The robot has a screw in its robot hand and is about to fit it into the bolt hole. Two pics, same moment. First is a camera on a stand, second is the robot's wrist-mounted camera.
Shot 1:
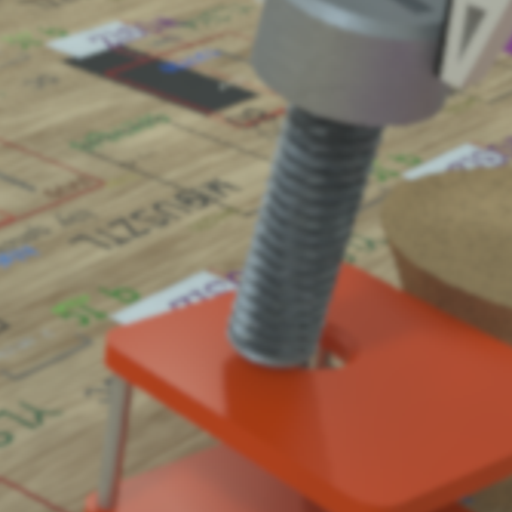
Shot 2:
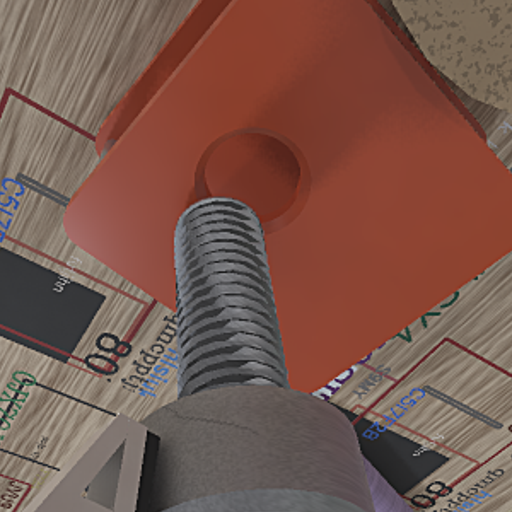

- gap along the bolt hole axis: 3.3 mm
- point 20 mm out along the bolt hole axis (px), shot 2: (254, 232)
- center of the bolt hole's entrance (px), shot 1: (303, 341)
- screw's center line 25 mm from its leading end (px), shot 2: (225, 309)
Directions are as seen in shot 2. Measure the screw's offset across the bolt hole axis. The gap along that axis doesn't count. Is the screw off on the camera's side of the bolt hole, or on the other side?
the other side
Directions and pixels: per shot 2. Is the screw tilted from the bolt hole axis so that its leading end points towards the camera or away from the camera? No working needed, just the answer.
towards
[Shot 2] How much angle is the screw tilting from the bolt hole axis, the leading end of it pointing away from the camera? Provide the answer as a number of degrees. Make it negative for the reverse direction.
-6.1
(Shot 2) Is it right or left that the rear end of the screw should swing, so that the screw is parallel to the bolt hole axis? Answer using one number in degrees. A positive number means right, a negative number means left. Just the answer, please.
-4.8
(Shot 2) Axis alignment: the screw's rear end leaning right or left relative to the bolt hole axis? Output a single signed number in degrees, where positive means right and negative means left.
4.8
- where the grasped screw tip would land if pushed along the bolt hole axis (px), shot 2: (218, 224)
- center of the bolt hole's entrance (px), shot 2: (252, 185)
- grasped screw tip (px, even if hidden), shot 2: (218, 232)
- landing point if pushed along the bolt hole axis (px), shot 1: (267, 356)
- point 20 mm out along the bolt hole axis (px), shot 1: (320, 256)
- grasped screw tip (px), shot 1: (270, 342)
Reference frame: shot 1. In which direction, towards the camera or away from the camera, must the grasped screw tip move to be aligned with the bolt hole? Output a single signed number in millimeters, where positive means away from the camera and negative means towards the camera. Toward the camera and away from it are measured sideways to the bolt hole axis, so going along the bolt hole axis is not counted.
10.1
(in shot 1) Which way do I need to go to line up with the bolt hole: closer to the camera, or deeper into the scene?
Deeper into the scene.
